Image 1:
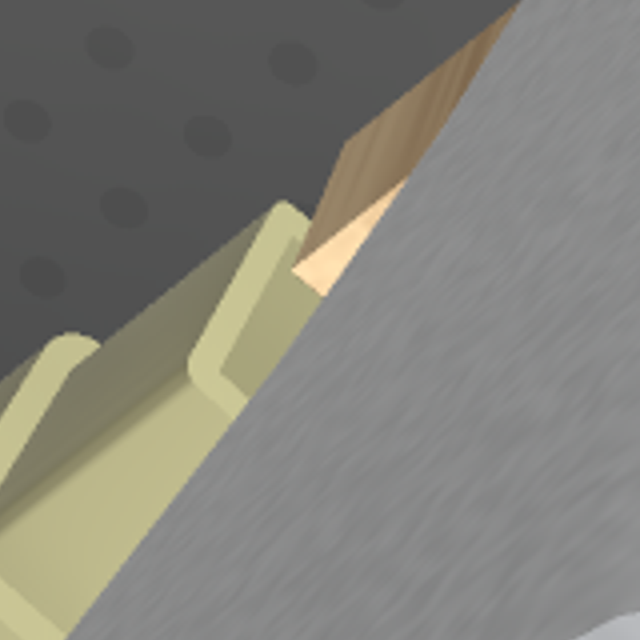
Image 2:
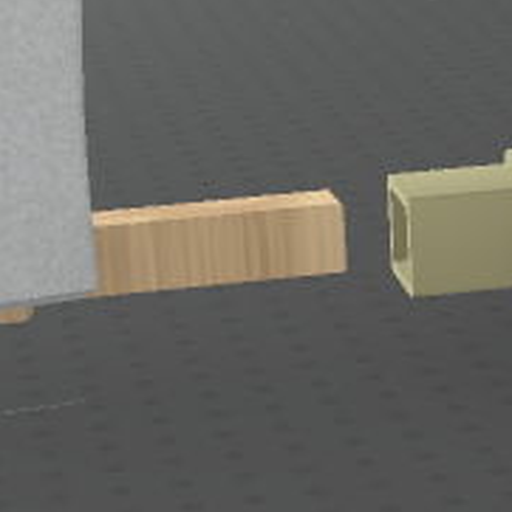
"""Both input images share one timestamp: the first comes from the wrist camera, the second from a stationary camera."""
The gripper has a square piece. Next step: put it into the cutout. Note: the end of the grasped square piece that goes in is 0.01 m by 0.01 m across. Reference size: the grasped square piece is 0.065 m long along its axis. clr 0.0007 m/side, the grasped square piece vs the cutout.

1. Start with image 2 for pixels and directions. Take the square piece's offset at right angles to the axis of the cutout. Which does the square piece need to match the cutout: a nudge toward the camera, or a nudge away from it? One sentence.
It needs a nudge away from the camera.
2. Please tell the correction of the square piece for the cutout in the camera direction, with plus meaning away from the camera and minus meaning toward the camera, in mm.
+4.3 mm
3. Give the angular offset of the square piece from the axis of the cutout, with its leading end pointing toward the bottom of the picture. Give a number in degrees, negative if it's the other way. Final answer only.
0
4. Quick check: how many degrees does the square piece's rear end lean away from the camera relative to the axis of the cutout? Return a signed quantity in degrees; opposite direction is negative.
0
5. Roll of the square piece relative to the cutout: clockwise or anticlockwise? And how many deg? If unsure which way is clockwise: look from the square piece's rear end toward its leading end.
anticlockwise, 4°
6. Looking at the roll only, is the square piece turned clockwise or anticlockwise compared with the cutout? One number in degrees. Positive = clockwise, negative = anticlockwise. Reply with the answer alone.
-4
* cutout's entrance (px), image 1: (332, 370)
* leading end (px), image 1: (383, 268)
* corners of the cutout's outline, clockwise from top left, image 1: (292, 235), (436, 368), (373, 512), (218, 371)
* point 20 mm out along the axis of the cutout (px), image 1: (583, 174)
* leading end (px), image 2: (339, 230)
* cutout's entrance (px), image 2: (400, 235)
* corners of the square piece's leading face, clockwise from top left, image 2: (332, 193), (343, 205), (347, 267), (336, 253)
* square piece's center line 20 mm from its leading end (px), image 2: (201, 243)
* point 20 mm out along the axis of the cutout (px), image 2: (263, 248)
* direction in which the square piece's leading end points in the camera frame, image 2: [0.99, -0.09, 0.13]
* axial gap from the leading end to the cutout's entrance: 9.4 mm
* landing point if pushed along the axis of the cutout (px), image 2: (404, 223)
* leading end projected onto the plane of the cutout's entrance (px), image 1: (266, 360)
